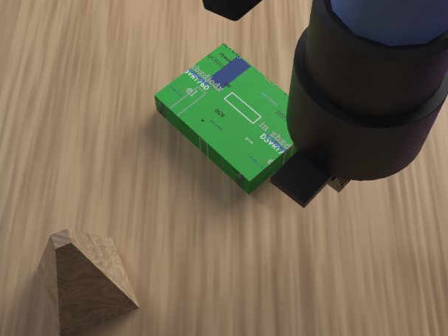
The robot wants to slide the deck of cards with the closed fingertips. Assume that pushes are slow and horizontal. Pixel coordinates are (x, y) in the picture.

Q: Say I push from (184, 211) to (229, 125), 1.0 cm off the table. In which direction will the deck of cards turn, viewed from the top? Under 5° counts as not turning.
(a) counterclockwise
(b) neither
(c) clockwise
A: b

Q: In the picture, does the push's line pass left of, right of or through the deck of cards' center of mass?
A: Through it

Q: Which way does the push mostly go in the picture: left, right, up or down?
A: up
